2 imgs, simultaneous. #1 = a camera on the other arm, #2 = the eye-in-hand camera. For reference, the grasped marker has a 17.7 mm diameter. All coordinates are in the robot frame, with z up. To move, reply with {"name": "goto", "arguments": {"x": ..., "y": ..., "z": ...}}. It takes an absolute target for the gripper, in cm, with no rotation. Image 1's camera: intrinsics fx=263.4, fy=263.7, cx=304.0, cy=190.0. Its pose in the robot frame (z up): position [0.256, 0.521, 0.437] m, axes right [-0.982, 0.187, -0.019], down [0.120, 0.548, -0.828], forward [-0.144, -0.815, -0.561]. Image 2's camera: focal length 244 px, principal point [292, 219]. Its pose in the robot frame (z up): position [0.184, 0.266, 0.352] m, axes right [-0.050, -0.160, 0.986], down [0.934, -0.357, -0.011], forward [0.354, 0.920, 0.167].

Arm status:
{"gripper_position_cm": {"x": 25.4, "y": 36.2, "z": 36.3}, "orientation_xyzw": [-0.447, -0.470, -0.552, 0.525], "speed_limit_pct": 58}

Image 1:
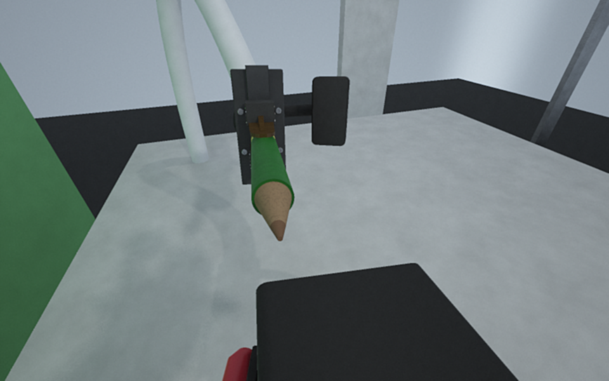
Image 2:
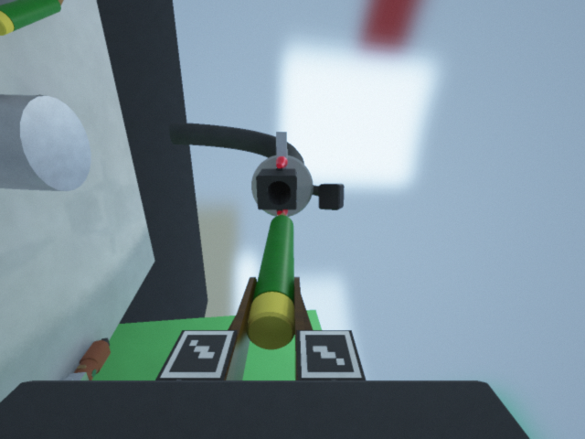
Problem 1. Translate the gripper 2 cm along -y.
{"name": "goto", "arguments": {"x": 25.4, "y": 34.2, "z": 36.3}}

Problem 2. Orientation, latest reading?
[-0.447, -0.470, -0.552, 0.525]

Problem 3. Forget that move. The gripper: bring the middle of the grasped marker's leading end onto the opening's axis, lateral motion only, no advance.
{"name": "goto", "arguments": {"x": 24.4, "y": 36.3, "z": 35.8}}
